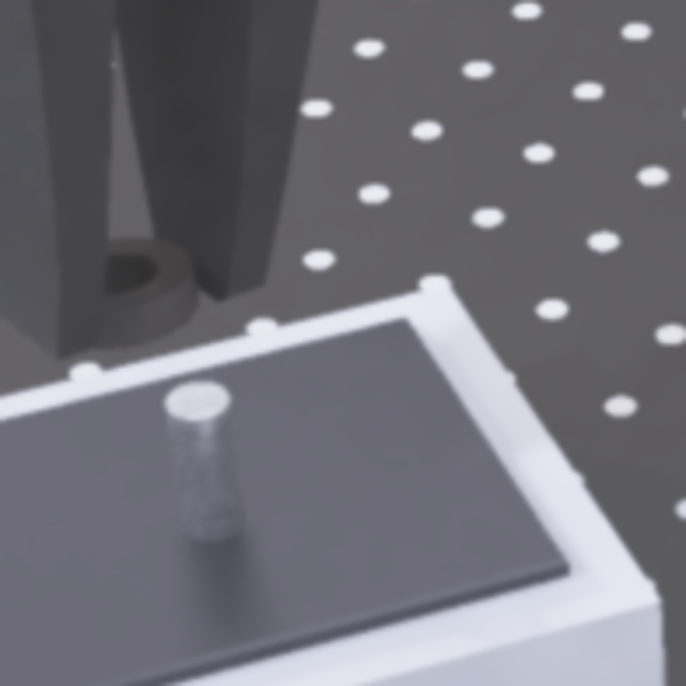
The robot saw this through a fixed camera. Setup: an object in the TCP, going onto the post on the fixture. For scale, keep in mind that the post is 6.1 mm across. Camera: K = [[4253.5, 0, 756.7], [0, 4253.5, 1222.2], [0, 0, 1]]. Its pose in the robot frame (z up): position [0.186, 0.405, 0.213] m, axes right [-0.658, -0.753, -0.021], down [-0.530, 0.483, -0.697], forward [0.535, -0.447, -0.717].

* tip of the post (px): [197, 400]
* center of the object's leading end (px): [123, 313]
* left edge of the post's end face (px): [166, 404]
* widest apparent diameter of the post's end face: 63 px
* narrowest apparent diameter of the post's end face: 36 px
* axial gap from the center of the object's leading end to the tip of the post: 12.7 mm
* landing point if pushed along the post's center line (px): [140, 425]

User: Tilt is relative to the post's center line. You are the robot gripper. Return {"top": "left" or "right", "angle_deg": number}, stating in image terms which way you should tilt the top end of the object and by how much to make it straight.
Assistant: {"top": "right", "angle_deg": 3}

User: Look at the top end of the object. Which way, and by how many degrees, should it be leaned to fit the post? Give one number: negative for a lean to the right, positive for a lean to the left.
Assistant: -3°

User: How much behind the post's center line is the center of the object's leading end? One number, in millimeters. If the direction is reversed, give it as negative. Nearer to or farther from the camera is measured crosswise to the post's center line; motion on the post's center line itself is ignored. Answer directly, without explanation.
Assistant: -2.9

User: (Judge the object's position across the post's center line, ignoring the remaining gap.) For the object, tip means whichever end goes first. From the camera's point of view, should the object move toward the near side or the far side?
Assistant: Toward the far side.

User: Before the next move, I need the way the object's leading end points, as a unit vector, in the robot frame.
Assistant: [-0.11, 0.01, -0.99]

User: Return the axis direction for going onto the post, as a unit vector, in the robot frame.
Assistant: [0.00, 0.00, -1.00]

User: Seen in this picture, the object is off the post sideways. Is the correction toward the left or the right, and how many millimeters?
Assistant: Toward the right, 5.7 mm

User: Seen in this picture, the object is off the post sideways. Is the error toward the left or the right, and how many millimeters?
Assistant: Toward the left, 5.7 mm

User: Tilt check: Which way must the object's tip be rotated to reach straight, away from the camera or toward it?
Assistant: The tip must be rotated 6° away from the camera.
